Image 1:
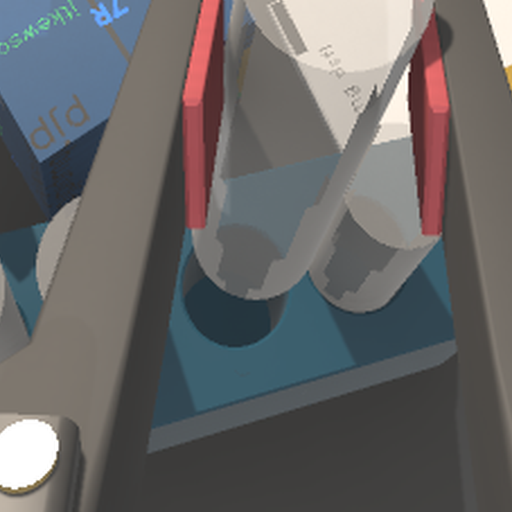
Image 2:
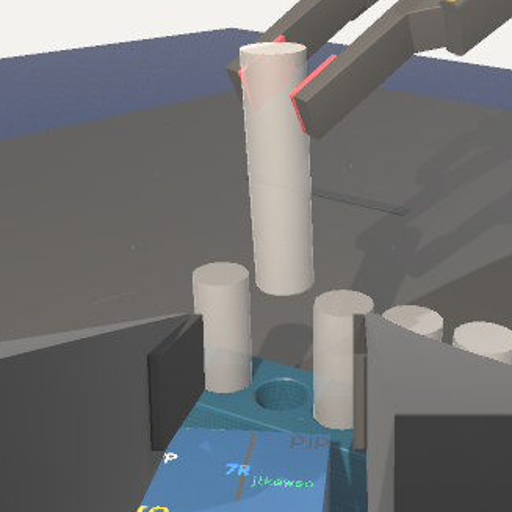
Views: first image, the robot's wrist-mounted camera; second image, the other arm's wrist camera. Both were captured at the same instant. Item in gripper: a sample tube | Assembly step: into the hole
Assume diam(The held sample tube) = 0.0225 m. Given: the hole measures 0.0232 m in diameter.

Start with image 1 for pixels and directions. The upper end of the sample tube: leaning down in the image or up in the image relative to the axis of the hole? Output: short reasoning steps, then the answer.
Lower end at (254, 230)
50 mm back along its center line: (291, 117)
If it were straight, that would be at (287, 131)
The difference has a component of 14.3 px up in the image
At about 7.15 px/mm, that's 14.3 / 7.15 = 2.0 mm
Its upper end leans asin(2.0 / 50) = 2° that way, so its lower end points down in the image
=> up

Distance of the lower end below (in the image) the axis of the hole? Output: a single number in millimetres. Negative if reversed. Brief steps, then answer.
Lower end at (254, 230), hole at (236, 284)
Gap along the axis ≈ 50.5 mm
Pushed straight in, it lands at (233, 296)
Its miss has a component of 11.5 px down in the image
Scale that way ≈ 5.2 px/mm
Offset = 11.5 / 5.2 = 2.2 mm
=> 2.2

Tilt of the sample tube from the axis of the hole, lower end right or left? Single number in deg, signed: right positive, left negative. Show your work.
Lower end at (254, 230)
50 mm back along its center line: (291, 117)
If it were straight, that would be at (287, 131)
The difference has a component of 4.7 px right
At about 7.0 px/mm, that's 4.7 / 7.0 = 0.7 mm
Its upper end leans asin(0.7 / 50) = 1° that way, so its lower end points left
=> -1

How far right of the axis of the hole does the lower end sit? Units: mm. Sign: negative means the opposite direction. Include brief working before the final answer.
Lower end at (254, 230), hole at (236, 284)
Gap along the axis ≈ 50.5 mm
Pushed straight in, it lands at (233, 296)
Its miss has a component of 2.6 px left
Scale that way ≈ 4.62 px/mm
Offset = 2.6 / 4.62 = 0.6 mm
=> -0.6

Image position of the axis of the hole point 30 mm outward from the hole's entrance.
(248, 247)

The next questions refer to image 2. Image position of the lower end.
(285, 284)

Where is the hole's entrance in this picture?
(281, 393)

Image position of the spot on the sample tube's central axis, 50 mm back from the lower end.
(278, 161)

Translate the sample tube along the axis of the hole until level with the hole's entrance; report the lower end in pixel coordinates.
(286, 392)
